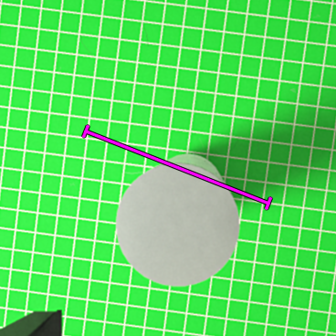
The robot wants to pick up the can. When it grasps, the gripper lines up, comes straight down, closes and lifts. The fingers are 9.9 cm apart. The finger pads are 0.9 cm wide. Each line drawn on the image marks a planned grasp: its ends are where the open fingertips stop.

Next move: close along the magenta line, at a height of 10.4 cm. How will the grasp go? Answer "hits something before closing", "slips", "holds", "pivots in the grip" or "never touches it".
slips
